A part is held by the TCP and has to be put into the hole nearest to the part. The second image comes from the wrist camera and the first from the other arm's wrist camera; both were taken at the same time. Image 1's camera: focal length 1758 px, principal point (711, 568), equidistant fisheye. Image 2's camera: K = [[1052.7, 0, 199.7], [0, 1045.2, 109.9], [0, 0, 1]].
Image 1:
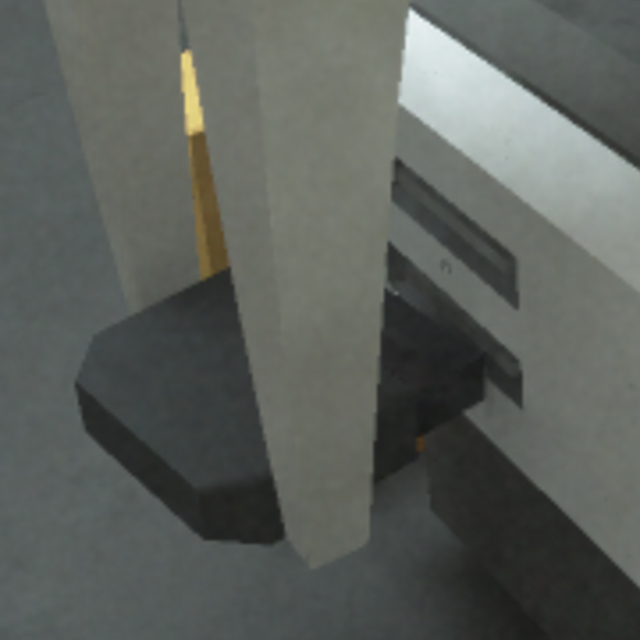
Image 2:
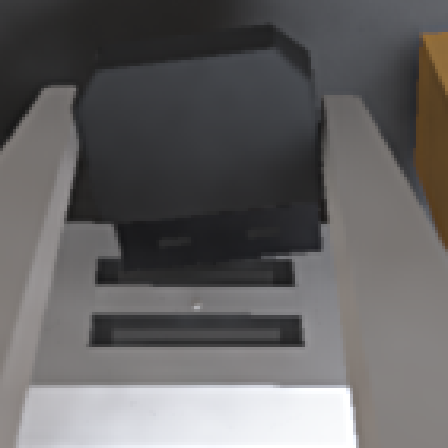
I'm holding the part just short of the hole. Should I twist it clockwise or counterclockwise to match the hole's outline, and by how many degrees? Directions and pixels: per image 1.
Counterclockwise, 2 degrees.
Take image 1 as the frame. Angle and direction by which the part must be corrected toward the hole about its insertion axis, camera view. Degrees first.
2° counterclockwise
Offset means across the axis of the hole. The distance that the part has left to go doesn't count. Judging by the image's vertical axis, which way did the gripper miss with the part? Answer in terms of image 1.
Up
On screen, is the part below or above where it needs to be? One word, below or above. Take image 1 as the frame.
above
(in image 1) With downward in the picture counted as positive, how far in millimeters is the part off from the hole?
-2.8 mm
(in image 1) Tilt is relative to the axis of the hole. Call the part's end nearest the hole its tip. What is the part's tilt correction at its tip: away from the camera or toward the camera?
The tip needs 8° toward the camera.
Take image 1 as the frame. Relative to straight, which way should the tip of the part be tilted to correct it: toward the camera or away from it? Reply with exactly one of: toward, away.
toward
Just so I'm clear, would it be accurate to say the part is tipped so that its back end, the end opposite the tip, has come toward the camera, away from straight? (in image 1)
Yes
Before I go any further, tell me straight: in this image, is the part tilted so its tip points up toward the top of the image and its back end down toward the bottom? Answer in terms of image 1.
Yes
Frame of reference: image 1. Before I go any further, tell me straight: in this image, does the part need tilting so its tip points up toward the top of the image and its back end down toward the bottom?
No
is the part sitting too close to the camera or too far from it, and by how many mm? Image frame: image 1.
too far from the camera, 3.9 mm
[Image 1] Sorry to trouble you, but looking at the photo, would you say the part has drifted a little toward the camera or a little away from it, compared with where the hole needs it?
away
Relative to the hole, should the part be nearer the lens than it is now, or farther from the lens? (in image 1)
Nearer
